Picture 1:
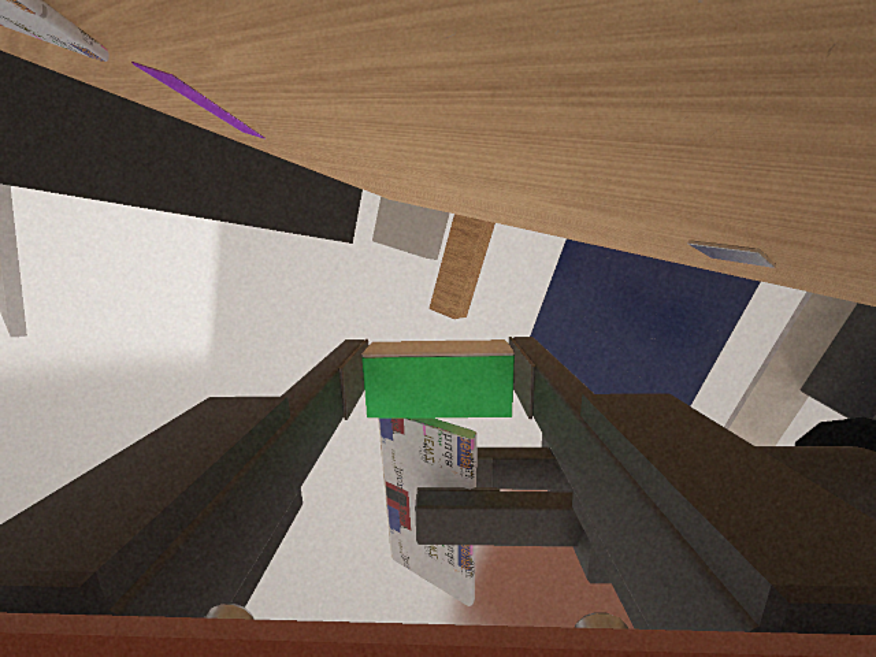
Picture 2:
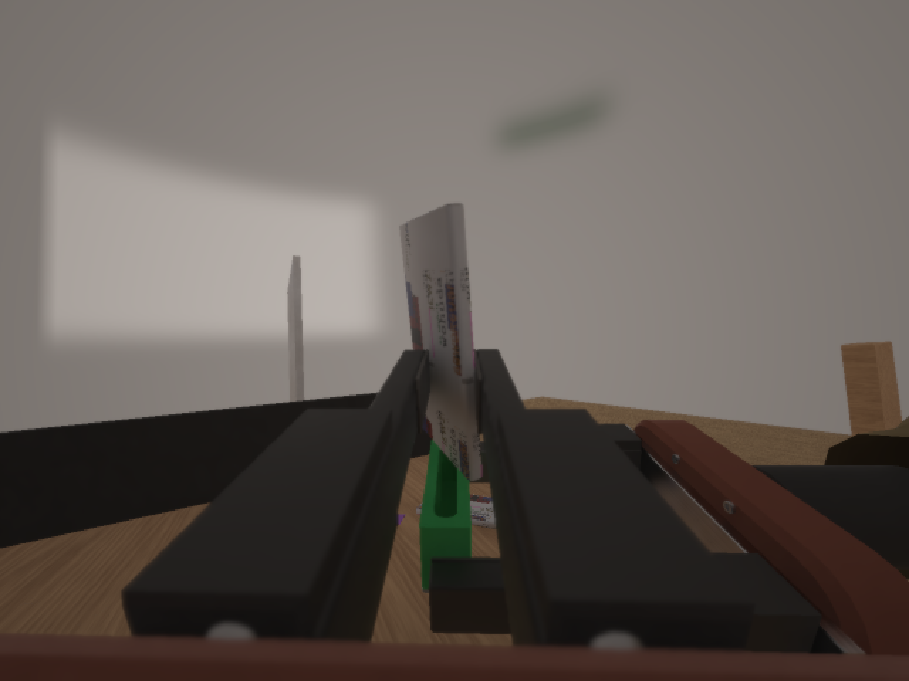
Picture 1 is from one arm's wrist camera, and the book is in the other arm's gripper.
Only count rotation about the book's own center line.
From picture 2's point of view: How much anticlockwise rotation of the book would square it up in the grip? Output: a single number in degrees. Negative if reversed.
-28

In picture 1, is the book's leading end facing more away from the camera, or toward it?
toward
